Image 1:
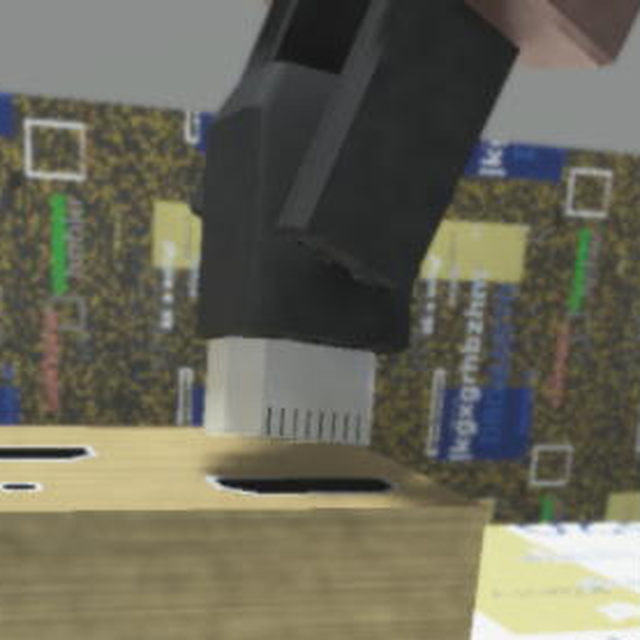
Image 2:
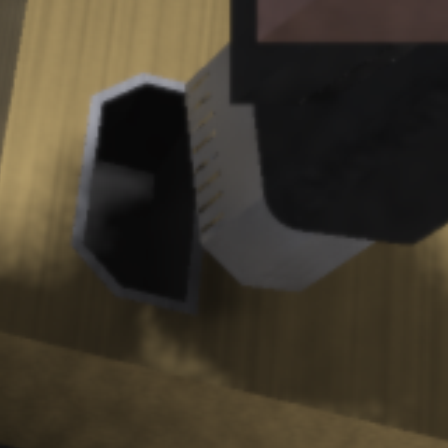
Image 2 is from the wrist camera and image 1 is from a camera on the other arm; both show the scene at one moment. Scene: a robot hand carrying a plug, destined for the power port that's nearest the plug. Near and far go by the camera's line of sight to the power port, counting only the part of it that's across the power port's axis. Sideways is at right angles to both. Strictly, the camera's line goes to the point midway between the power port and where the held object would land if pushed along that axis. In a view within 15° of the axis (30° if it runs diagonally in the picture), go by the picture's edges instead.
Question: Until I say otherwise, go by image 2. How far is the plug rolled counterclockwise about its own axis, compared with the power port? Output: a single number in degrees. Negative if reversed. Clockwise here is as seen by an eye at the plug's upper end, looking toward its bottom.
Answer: 13
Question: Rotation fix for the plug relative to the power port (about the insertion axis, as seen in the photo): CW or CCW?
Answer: CW
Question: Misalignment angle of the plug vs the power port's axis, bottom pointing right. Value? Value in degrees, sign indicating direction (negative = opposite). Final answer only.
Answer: -10
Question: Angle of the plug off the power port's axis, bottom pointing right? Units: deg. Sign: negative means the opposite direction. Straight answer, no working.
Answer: -10
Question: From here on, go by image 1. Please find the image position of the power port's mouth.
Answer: (308, 485)
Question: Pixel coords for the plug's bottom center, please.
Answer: (295, 441)
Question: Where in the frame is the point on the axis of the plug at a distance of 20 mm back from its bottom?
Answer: (306, 288)
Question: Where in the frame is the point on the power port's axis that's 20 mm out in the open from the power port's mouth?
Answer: (318, 328)
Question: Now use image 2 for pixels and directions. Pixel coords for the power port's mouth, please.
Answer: (144, 184)
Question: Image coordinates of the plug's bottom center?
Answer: (237, 171)
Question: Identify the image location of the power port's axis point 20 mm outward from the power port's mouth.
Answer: (240, 42)
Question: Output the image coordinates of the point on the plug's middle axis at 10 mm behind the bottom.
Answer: (307, 113)
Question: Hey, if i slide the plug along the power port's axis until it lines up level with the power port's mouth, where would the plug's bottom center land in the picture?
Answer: (215, 201)
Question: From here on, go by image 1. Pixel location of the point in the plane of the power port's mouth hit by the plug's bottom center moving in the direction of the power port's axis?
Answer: (292, 476)
